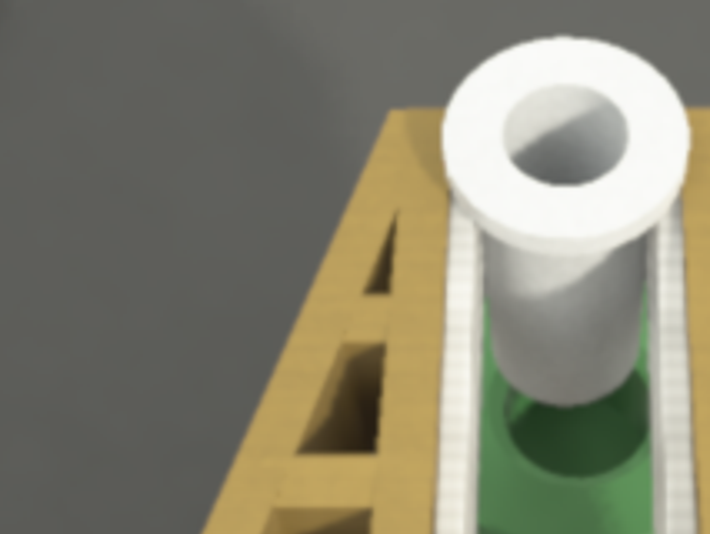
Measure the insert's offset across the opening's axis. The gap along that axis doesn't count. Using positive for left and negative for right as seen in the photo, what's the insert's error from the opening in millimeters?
+1.0 mm
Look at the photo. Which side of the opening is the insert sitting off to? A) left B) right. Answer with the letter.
A
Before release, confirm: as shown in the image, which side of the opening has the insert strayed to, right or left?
Left
